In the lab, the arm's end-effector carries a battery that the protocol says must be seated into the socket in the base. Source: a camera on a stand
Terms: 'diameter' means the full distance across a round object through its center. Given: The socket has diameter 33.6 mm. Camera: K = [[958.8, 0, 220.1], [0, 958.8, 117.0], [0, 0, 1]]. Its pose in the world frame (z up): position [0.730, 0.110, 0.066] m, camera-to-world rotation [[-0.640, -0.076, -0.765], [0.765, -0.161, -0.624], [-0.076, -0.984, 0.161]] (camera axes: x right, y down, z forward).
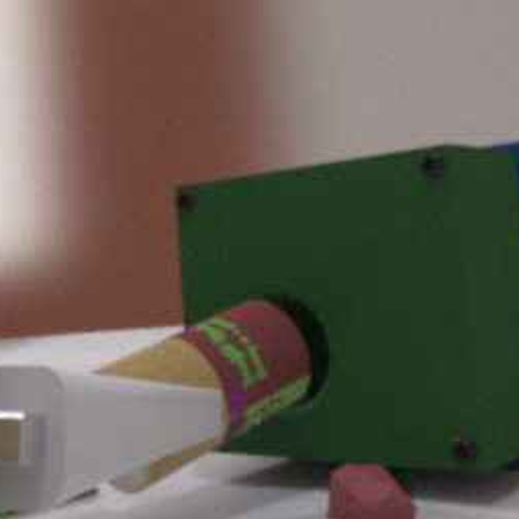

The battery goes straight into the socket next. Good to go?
Not yet. Swing the battery's back end 12 degrees up in the image and 10 degrees closer to the camera, pivoting on its tip. Shift the battery 1 mm down in the image and 2 mm farther from the camera. Then slide it straight in.
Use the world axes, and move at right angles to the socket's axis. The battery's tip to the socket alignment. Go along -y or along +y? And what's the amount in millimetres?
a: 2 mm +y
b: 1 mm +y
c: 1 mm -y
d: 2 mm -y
d
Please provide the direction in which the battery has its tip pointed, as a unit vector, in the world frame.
[-0.96, 0.15, 0.23]
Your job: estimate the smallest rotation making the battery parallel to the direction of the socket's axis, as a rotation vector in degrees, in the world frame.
[0, -13, 9]
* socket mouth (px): (280, 353)
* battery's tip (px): (269, 352)
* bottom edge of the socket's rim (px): (291, 408)
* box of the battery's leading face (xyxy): [230, 300, 310, 404]
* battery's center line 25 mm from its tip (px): (210, 382)
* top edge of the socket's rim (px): (270, 299)
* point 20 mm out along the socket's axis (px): (240, 360)
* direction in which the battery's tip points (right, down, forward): [0.71, -0.18, 0.68]
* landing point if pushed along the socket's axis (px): (284, 349)
